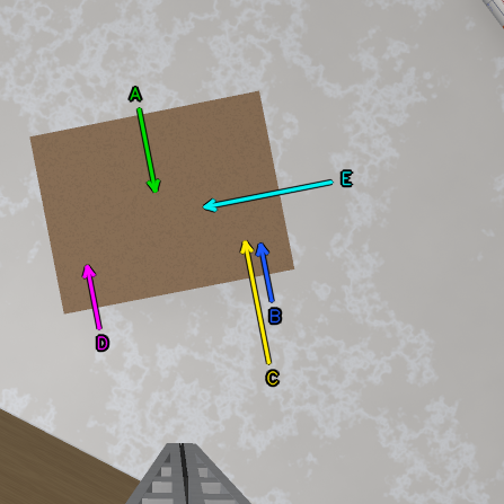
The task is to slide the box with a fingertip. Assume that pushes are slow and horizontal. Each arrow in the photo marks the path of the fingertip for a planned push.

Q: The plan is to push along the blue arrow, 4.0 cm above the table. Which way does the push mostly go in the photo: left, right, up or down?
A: up

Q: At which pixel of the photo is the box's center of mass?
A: (161, 215)

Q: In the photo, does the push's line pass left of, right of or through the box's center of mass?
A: Right of it

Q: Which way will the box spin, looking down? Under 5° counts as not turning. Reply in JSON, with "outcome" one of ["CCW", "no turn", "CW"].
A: {"outcome": "CCW"}
